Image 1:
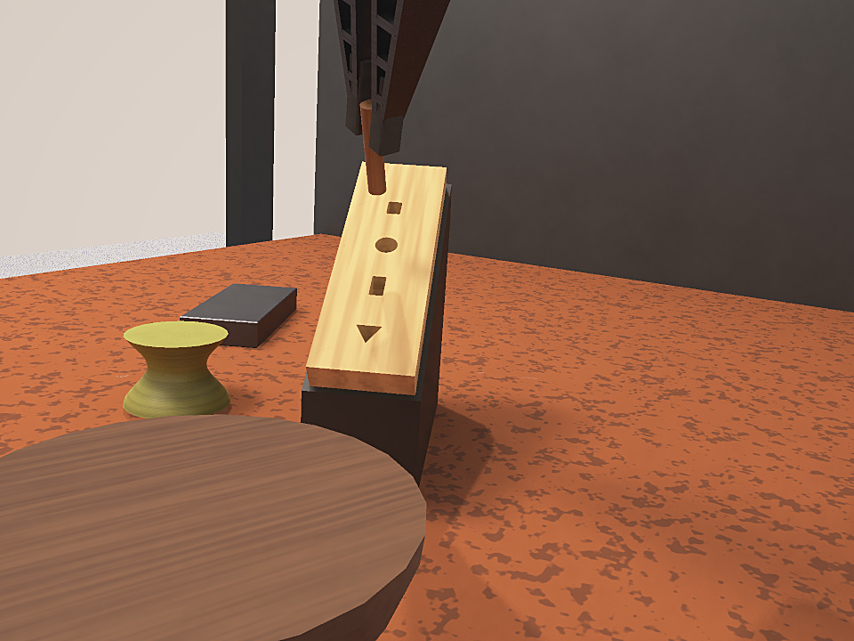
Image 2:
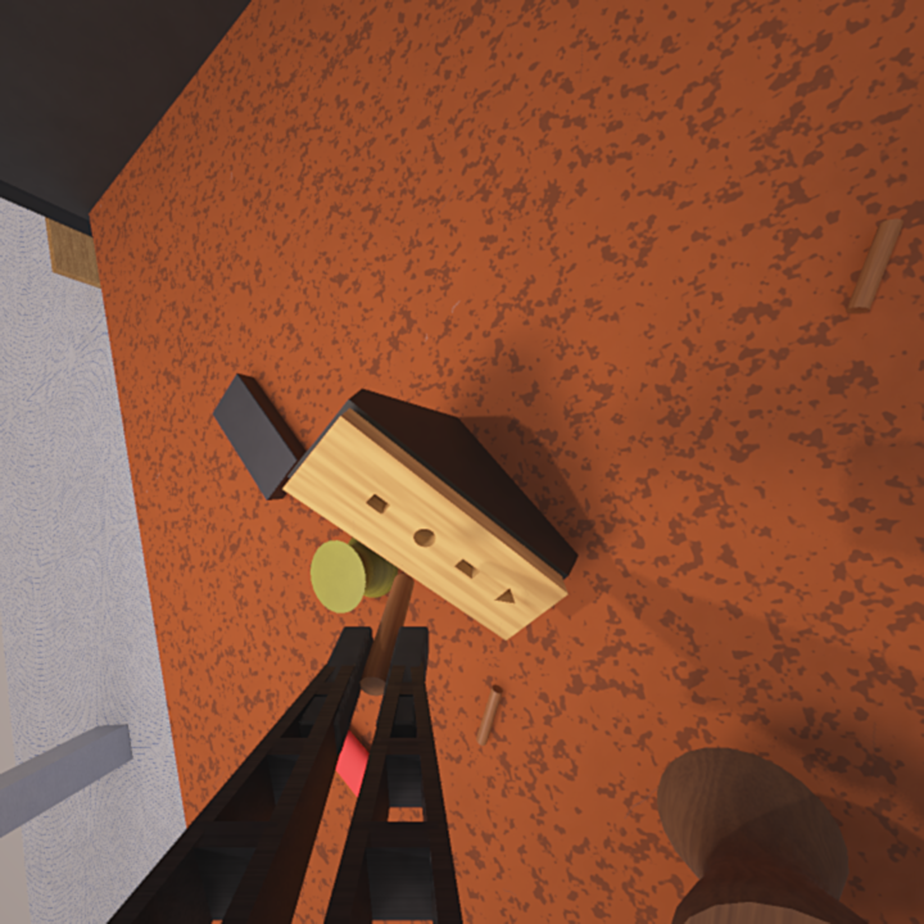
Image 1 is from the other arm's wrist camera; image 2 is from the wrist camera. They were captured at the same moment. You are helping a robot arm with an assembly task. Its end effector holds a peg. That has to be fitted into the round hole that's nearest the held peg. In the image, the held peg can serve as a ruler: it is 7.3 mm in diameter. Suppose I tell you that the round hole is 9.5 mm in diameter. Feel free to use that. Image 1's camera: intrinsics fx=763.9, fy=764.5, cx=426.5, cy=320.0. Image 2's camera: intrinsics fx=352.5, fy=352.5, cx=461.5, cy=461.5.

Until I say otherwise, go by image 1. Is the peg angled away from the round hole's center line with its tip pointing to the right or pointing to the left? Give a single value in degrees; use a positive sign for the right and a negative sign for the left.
+1
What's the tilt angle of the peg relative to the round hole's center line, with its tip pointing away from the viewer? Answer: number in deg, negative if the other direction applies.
-3
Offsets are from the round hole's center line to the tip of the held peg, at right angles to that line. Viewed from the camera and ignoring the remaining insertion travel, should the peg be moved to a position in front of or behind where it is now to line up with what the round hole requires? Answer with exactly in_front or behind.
in_front
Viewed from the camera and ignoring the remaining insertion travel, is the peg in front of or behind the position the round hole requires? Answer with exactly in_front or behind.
behind
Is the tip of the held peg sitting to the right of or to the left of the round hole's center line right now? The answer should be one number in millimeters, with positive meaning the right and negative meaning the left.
-2.5
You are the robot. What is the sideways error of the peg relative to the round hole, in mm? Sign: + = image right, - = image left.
-2.5 mm
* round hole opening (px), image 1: [386, 244]
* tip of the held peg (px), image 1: [377, 190]
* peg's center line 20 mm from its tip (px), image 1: [373, 146]
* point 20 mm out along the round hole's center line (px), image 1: [384, 207]
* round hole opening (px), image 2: [424, 537]
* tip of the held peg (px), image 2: [404, 582]
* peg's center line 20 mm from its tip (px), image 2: [390, 629]
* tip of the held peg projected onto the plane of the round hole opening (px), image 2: [413, 538]
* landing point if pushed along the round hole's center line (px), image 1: [380, 238]
